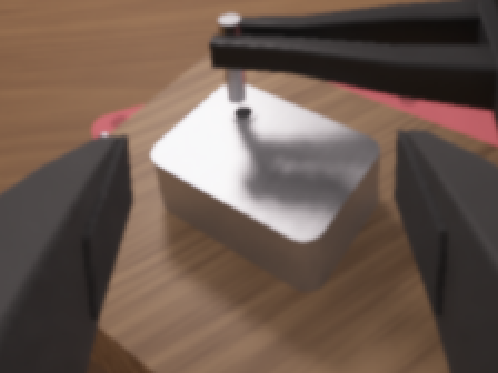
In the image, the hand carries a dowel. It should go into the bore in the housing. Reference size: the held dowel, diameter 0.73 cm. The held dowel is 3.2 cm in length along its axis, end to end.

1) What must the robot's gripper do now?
Swing the dowel's top 5° nearer to the camera, pivoting on its tip. Move the dowel 2 mm to the right and 1 mm nearer to the camera. Then guide it straight in.
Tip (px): (237, 98)
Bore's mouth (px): (243, 112)
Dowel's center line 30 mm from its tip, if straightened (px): (228, 30)
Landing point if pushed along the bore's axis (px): (238, 110)
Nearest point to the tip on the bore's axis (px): (241, 100)
